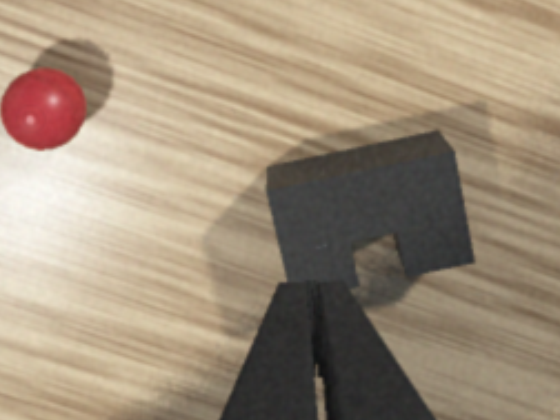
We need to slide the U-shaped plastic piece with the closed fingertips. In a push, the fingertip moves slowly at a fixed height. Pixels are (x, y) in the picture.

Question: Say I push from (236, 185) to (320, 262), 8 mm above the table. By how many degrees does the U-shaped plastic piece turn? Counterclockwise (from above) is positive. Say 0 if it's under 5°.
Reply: 23
